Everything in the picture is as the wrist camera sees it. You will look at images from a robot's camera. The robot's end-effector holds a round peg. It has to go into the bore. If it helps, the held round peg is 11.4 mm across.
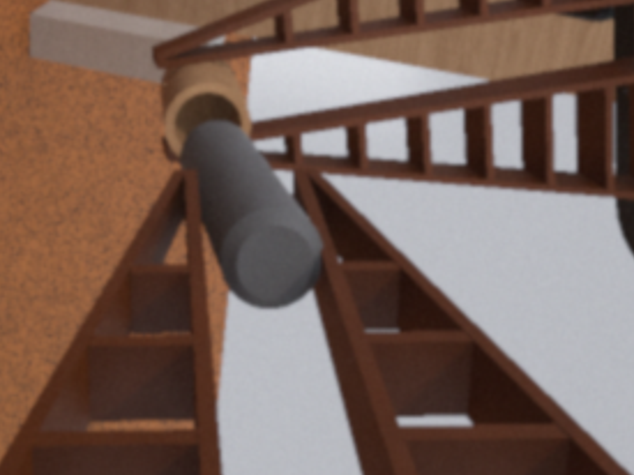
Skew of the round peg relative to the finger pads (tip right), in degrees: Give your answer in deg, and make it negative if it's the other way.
-5

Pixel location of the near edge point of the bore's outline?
(199, 93)

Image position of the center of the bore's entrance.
(207, 125)

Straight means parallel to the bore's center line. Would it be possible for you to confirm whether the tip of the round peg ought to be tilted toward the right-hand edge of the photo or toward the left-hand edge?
It ought to be tilted toward the right-hand edge.

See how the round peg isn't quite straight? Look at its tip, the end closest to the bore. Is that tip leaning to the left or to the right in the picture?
Left

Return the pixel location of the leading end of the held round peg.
(215, 154)

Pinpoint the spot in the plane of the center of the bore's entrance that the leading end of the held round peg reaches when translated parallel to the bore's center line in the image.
(205, 113)

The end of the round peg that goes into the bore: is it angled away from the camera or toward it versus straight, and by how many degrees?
Away from the camera, 5°

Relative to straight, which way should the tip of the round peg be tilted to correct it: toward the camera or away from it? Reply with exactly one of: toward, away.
toward

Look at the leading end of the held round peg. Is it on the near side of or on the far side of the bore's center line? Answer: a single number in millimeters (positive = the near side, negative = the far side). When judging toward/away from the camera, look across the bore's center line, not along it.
2.1
